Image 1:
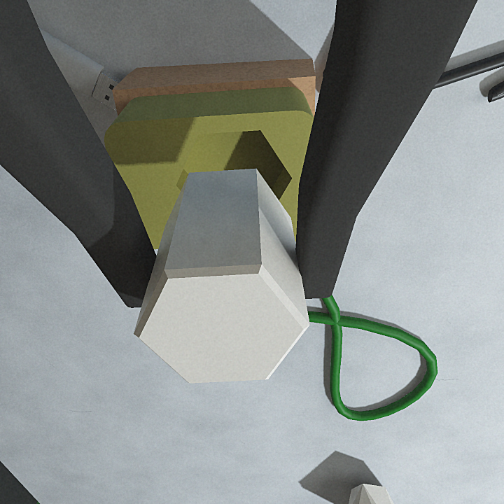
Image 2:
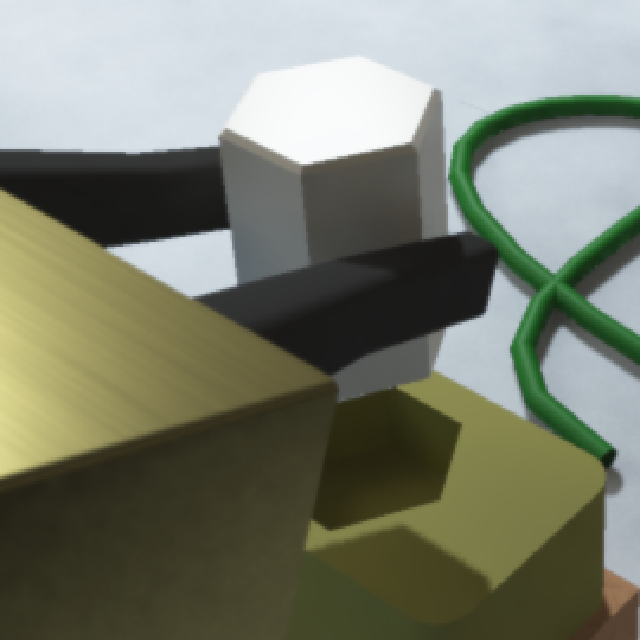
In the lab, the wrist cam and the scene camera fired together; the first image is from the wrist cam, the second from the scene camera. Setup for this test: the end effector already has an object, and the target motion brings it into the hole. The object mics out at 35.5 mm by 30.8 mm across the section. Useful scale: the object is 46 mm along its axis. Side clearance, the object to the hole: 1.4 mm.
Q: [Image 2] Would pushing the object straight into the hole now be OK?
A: Yes. It's lined up and straight, so push it straight in.
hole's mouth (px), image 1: (233, 181)
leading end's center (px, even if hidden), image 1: (228, 219)
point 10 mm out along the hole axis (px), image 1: (233, 195)
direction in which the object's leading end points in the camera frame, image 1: [-0.01, -0.56, 0.83]
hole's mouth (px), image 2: (358, 451)
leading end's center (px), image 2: (352, 340)
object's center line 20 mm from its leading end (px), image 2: (344, 244)
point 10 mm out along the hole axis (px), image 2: (355, 409)
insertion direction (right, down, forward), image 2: [-0.02, 0.86, 0.52]
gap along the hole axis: 26 mm
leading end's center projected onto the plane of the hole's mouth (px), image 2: (361, 455)
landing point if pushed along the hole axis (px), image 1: (230, 181)
